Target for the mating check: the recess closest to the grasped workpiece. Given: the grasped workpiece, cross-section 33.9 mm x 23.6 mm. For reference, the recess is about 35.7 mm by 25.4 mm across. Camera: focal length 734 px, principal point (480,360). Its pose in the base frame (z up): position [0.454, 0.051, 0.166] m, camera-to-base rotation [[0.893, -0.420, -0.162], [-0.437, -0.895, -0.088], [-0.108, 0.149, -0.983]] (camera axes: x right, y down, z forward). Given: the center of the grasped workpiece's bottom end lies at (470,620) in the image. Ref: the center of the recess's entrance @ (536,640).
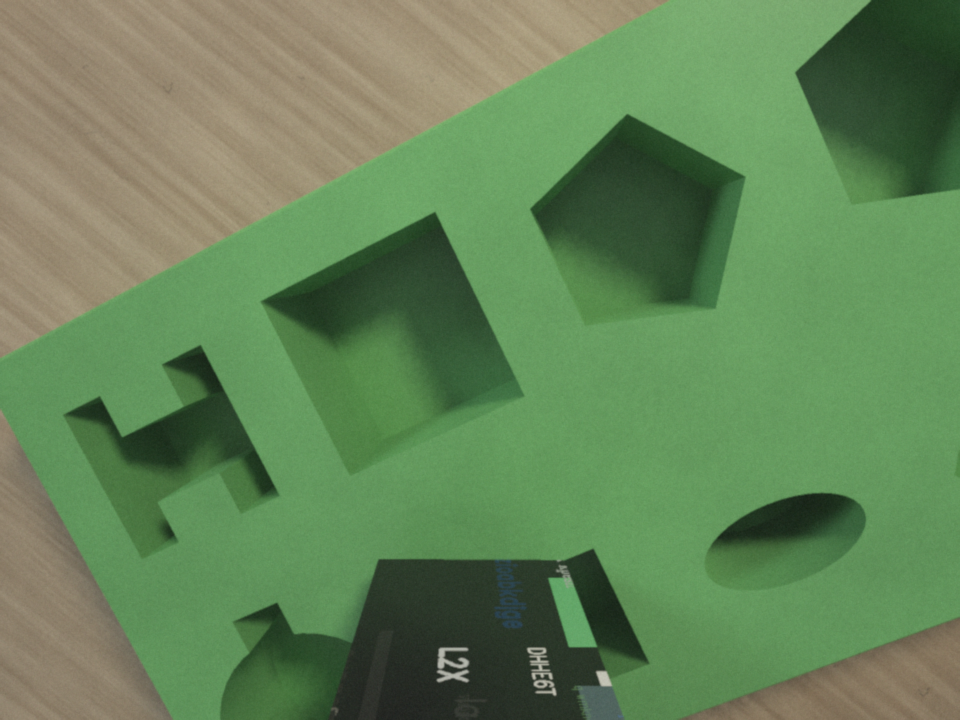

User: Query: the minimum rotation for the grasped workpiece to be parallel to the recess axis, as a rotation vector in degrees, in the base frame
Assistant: [0, -8, 0]
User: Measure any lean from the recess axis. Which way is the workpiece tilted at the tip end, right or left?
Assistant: Left
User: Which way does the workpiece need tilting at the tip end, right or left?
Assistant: Right
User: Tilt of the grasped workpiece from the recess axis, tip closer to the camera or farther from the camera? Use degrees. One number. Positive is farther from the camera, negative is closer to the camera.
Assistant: 4.3
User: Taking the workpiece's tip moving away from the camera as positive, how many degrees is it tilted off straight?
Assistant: 4.3°
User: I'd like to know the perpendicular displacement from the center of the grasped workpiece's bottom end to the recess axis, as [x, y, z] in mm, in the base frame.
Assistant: [7.8, -11.7, 0.0]
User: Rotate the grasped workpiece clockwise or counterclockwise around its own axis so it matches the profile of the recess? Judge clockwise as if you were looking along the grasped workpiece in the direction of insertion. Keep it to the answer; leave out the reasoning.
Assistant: counterclockwise
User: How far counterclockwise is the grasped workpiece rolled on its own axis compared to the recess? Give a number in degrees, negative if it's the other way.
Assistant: -26.8
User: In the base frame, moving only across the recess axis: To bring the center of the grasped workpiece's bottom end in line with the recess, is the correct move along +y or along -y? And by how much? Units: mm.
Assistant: -y, 12 mm
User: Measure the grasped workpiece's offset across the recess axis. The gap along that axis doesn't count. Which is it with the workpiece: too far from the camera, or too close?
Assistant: Too close to the camera, 5 mm.
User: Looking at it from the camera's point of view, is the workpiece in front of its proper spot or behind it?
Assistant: front
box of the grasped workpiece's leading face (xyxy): [382, 561, 559, 677]
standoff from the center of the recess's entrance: 7 mm
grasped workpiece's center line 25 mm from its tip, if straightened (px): (450,702)
